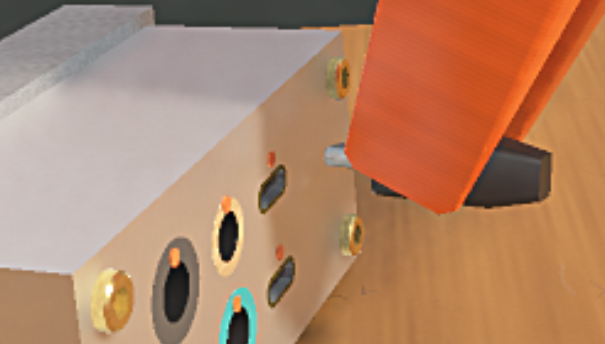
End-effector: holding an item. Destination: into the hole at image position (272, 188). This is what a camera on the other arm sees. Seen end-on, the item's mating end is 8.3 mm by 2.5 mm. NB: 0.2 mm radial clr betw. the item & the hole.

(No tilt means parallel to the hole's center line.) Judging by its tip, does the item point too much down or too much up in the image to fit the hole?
up
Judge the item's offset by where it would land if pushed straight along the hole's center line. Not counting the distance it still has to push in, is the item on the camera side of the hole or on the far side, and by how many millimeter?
On the far side, 1.8 mm.
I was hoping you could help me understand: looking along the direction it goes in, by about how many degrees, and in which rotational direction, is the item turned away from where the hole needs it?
16.3° clockwise
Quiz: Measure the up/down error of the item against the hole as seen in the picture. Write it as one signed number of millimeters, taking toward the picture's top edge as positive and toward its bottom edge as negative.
+5.1 mm
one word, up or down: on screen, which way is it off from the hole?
up
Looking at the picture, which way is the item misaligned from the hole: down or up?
Up
